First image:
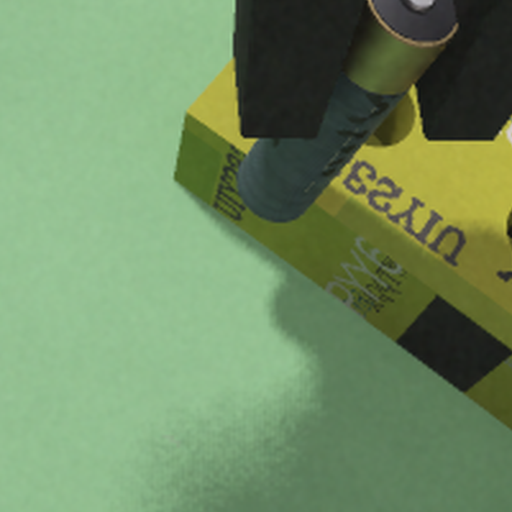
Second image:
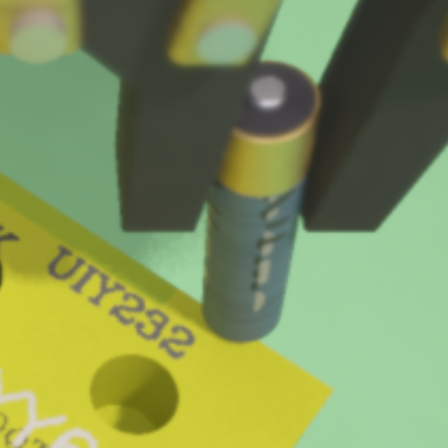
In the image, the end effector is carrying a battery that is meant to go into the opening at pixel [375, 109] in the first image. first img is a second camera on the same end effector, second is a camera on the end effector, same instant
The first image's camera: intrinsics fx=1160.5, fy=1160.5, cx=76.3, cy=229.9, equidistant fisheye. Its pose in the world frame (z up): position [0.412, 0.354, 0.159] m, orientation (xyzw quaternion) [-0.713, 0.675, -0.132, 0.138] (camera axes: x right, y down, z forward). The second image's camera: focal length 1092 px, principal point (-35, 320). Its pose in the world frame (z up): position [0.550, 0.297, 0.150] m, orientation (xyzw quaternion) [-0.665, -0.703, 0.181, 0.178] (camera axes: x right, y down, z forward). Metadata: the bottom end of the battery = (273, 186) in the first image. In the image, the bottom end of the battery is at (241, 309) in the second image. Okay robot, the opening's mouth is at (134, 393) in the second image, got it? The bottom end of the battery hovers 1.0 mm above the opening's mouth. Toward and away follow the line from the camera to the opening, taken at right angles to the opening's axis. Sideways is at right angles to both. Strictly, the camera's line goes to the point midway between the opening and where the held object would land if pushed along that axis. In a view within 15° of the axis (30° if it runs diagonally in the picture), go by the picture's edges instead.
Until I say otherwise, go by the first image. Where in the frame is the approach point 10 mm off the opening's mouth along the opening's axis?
(392, 73)
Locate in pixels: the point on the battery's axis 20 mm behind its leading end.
(328, 114)
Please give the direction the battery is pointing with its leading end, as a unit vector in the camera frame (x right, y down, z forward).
[-0.17, 0.38, 0.91]
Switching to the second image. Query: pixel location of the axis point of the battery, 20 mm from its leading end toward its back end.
(251, 228)
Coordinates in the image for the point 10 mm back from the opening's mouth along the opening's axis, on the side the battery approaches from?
(146, 358)
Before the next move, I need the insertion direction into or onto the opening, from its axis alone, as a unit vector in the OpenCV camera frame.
[-0.01, 0.49, 0.87]
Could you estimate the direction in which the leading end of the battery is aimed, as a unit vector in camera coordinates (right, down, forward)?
[0.16, 0.47, 0.87]
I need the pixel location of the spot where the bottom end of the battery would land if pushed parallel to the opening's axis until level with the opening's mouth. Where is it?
(239, 312)
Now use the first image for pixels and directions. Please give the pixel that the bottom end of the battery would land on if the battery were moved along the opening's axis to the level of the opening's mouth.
(272, 189)
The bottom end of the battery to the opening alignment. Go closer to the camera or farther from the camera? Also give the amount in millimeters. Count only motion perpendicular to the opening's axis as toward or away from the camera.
17.6 mm farther
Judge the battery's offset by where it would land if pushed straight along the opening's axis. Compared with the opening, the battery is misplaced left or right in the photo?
Left
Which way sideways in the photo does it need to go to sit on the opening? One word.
right
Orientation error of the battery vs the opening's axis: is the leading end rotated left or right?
Left
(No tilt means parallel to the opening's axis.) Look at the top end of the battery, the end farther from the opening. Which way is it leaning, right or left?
Right
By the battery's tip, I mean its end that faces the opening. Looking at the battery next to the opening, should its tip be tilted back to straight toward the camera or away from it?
Its tip should be tilted back away from the camera.
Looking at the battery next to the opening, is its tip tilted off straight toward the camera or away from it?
Its tip is tilted off toward the camera.
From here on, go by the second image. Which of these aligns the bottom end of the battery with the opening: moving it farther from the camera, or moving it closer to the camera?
Closer
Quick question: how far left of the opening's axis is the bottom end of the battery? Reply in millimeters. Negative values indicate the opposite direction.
-8.8
